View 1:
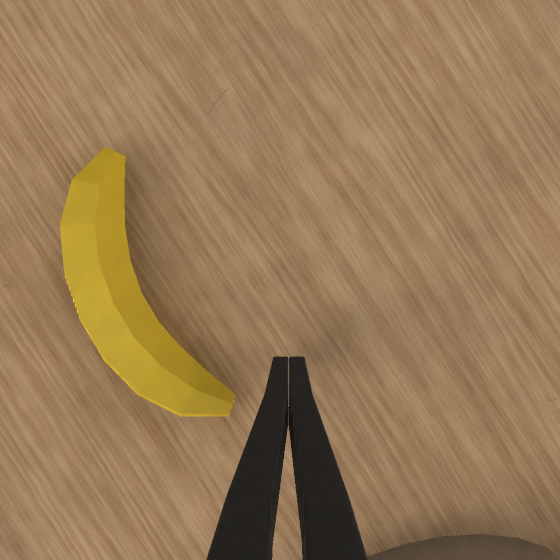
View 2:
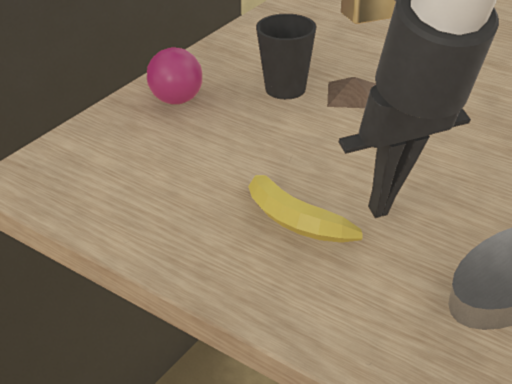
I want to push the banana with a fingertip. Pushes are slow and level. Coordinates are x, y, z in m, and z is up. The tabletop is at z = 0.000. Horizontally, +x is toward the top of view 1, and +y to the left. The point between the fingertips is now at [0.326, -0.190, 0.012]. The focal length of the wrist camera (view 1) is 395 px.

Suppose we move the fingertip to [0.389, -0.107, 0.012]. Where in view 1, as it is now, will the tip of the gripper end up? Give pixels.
[102, 229]

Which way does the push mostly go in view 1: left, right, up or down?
left

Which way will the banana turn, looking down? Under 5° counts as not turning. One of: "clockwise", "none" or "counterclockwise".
counterclockwise
